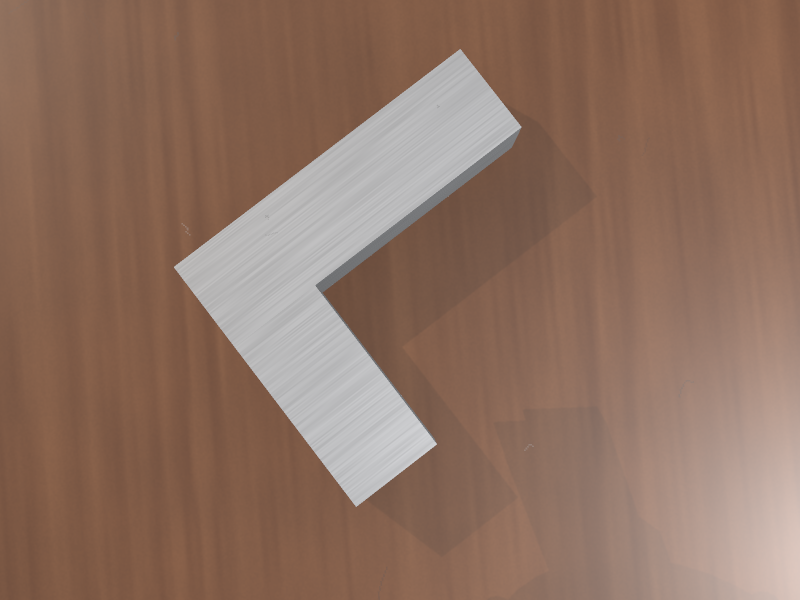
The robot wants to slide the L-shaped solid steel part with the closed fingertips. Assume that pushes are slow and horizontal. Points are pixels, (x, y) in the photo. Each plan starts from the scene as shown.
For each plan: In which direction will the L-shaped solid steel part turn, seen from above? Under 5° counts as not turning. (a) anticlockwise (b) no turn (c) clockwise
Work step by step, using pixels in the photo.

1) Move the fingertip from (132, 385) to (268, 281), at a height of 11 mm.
Center of mass: (346, 271)
Looking along the push, its line passes 10 mm left of the center of mass.
Pushing on the left turns it clockwise.
Answer: c

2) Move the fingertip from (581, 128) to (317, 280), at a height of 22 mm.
Center of mass: (346, 271)
Looking along the push, its line passes 1 mm right of the center of mass.
The fingertip meets that side 82° from head-on, so it slides along it, and the force ends up right of the center of mass.
That turns it counterclockwise.
Answer: a

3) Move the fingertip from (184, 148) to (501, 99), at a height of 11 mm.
Center of mass: (346, 271)
Looking along the push, its line passes 39 mm left of the center of mass.
Pushing on the left turns it clockwise.
Answer: c

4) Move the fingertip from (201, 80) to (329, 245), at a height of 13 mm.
Center of mass: (346, 271)
Looking along the push, its line passes 1 mm left of the center of mass.
That leaves almost no lever to turn it.
Answer: b

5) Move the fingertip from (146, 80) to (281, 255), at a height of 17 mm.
Center of mass: (346, 271)
Looking along the push, its line passes 11 mm right of the center of mass.
Pushing on the right turns it counterclockwise.
Answer: a

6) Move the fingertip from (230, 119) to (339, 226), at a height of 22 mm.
Center of mass: (346, 271)
Looking along the push, its line passes 7 mm left of the center of mass.
Pushing on the left turns it clockwise.
Answer: c

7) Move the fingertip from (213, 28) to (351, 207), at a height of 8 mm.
Center of mass: (346, 271)
Looking along the push, its line passes 11 mm left of the center of mass.
Pushing on the left turns it clockwise.
Answer: c
